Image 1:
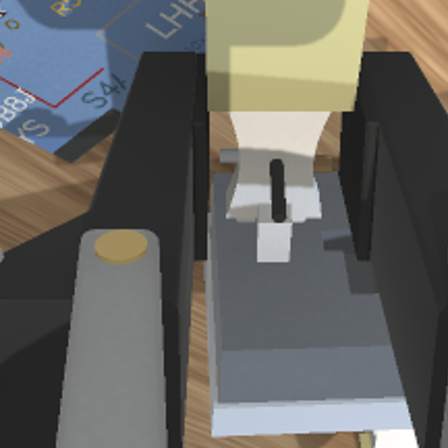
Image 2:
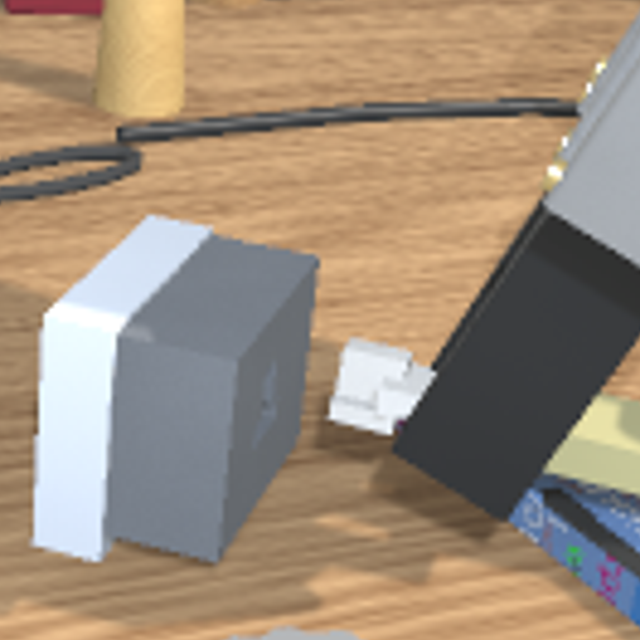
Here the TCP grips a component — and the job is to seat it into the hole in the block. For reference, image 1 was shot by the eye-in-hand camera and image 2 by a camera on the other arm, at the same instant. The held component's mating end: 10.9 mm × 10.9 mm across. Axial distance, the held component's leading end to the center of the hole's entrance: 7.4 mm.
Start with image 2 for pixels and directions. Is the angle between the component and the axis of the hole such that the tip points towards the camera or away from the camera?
towards
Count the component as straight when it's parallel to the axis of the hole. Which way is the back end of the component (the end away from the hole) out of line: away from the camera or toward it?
Away from the camera
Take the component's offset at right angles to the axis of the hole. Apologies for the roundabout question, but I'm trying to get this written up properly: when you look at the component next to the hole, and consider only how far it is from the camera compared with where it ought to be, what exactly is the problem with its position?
It's too far from the camera
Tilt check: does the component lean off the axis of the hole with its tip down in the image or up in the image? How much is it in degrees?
up, 1°
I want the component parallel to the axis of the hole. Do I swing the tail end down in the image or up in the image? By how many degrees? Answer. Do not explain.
up, 1°
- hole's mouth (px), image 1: (362, 261)
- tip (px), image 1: (271, 233)
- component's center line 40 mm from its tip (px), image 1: (282, 41)
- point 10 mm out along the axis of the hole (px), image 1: (371, 225)
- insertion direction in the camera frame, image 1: [-0.04, 0.71, 0.71]
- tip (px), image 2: (341, 374)
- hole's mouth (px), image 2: (267, 399)
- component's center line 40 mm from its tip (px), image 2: (597, 437)
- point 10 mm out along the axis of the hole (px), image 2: (332, 414)
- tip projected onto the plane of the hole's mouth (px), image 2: (295, 364)
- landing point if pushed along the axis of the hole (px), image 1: (267, 259)
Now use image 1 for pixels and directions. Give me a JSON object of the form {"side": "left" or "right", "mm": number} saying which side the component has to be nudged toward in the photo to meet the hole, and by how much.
{"side": "right", "mm": 14.7}
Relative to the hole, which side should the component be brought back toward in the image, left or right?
Right
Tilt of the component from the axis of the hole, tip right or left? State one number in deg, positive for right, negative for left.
3
